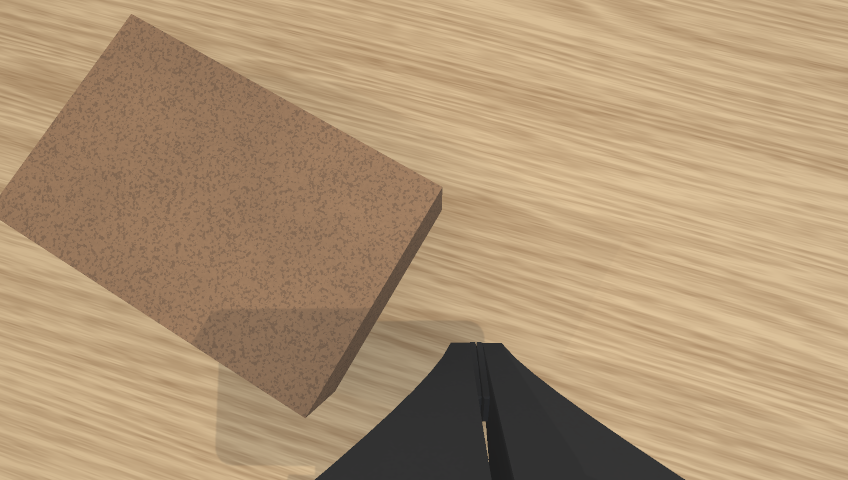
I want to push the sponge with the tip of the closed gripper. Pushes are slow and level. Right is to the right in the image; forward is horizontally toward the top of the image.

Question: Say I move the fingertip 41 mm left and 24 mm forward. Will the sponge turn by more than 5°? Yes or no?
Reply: No
